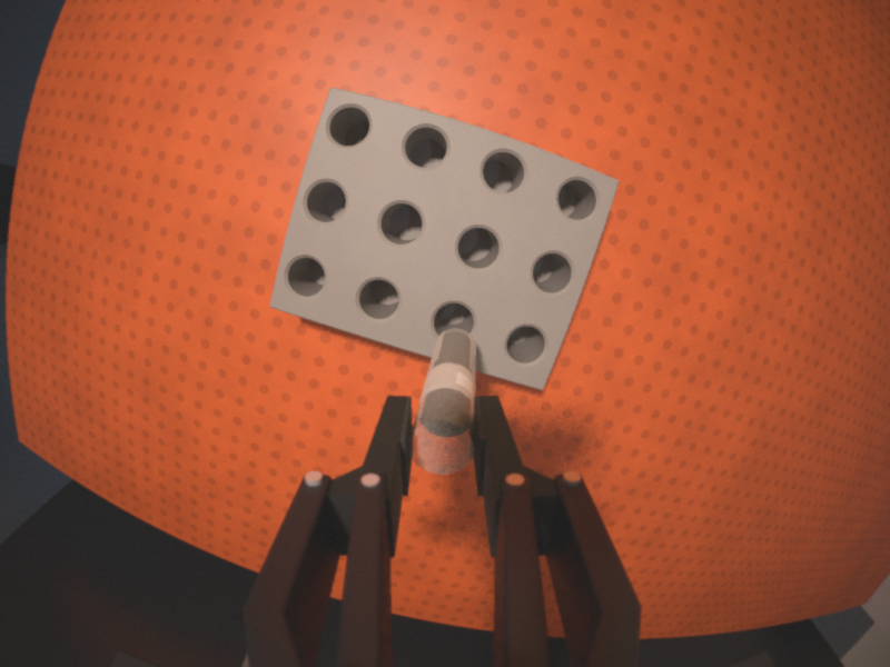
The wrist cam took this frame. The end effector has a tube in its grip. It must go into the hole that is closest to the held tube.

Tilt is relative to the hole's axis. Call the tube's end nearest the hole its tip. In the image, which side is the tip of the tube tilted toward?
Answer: Right
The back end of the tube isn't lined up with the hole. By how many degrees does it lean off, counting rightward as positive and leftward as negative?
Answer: -4.7°
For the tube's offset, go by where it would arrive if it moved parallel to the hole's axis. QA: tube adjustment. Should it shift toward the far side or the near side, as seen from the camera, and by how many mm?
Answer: Near side, 6.0 mm
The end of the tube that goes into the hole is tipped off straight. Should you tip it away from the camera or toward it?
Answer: away
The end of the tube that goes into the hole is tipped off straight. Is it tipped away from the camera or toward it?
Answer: toward
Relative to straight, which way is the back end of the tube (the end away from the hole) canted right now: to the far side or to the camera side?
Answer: Far side
